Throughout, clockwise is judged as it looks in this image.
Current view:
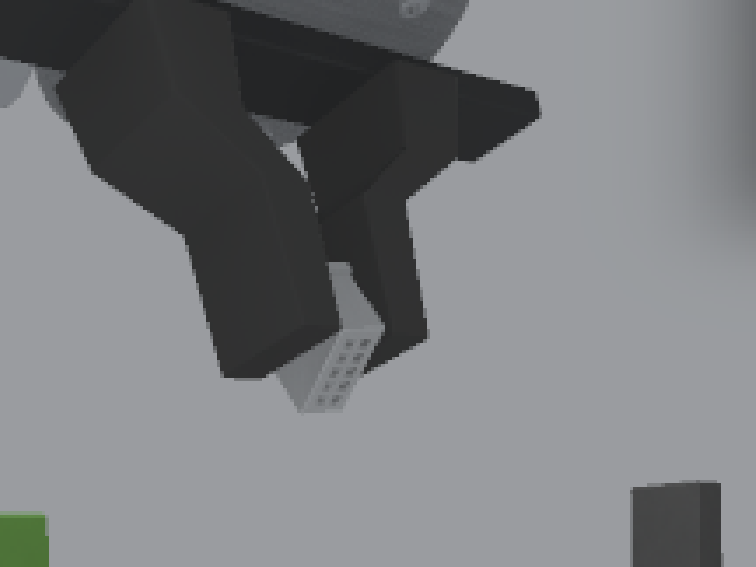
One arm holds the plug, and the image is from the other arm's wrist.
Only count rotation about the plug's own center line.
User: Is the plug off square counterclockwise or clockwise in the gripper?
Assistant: counterclockwise

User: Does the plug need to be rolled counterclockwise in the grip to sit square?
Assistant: no
